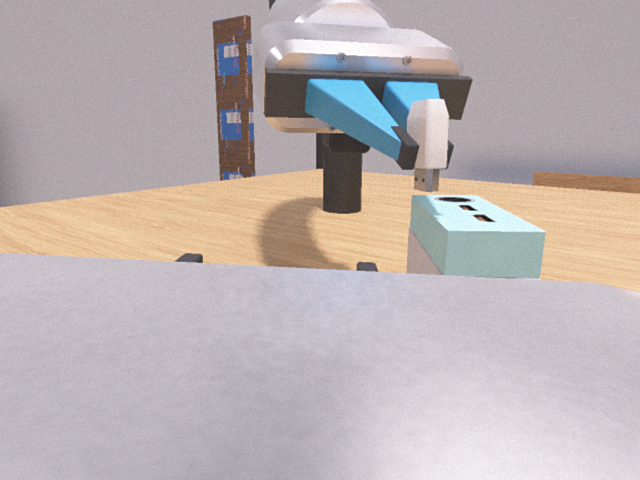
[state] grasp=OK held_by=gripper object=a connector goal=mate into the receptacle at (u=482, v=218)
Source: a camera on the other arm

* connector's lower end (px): (424, 190)
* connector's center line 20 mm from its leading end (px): (426, 138)
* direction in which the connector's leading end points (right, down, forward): [0.01, 0.98, 0.21]
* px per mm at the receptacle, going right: 2.7

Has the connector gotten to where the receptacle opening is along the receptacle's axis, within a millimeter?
no
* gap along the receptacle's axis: 10.0 mm
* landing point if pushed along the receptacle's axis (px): (422, 215)

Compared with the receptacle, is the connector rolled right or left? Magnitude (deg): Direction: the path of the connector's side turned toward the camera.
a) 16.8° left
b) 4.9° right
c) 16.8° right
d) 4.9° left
c

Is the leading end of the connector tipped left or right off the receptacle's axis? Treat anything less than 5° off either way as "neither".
neither
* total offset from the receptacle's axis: 22.8 mm
